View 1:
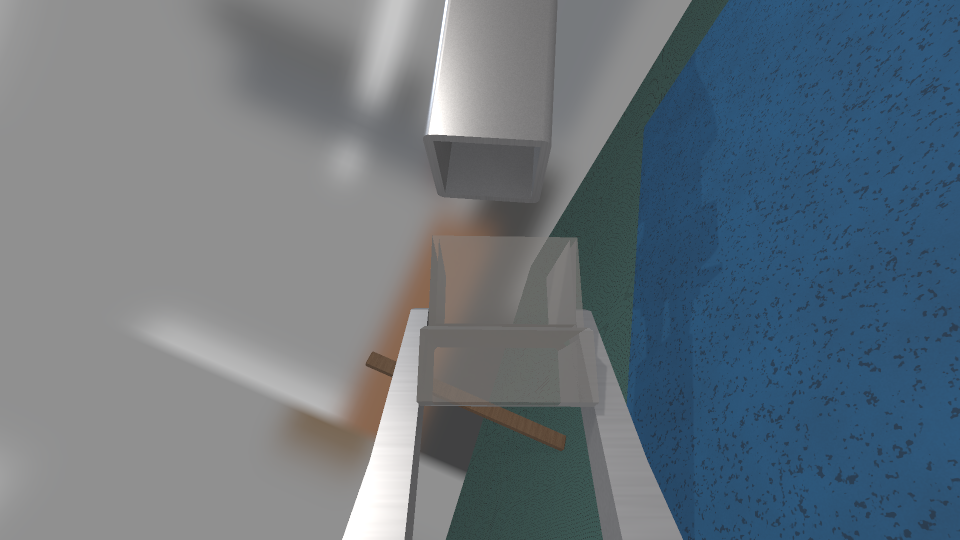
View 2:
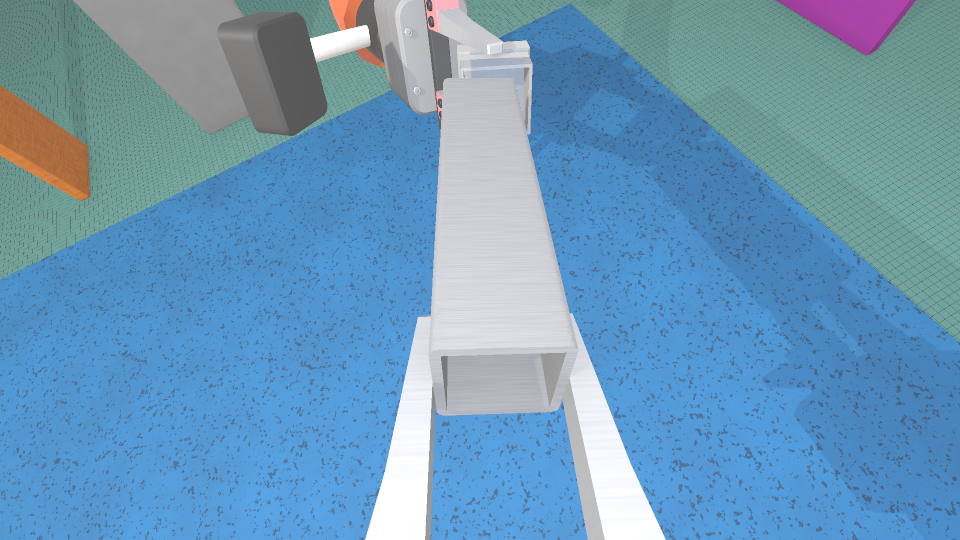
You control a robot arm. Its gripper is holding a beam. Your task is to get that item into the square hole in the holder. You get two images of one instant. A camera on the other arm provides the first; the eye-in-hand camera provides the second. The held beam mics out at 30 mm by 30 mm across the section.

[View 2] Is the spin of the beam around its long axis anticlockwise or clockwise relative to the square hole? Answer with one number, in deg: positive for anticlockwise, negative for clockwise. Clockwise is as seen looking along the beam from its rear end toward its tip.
-3.2
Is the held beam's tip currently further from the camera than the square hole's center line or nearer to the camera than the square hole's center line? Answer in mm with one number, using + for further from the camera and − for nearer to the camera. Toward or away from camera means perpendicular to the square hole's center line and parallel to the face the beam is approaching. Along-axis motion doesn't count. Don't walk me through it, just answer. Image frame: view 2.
-5
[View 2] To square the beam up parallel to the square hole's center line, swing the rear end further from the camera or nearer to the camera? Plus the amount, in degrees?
nearer, 4.9°
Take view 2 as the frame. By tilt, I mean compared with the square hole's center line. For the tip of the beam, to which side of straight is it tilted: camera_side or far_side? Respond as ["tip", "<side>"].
["tip", "camera_side"]
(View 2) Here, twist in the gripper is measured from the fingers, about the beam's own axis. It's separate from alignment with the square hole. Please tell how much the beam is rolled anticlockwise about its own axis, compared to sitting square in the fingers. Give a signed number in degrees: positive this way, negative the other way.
0.3
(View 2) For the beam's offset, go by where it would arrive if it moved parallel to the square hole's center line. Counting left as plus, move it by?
-9 mm
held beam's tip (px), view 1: (487,173)
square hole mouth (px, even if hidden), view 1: (499,260)
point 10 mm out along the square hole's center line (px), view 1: (499,226)
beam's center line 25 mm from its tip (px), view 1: (494,95)
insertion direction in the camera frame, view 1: [0.00, 0.95, -0.31]
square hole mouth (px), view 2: (497,103)
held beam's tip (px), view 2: (478,112)
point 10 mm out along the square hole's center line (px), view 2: (498,110)
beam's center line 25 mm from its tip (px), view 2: (481,141)
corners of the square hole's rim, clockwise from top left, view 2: (463,71), (529,67), (527,131), (467,135)
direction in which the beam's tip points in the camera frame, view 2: [-0.04, -0.73, 0.69]
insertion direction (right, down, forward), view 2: [-0.03, -0.67, 0.75]
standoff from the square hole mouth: 21 mm
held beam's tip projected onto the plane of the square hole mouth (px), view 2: (477,96)
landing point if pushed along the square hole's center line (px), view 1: (487,247)
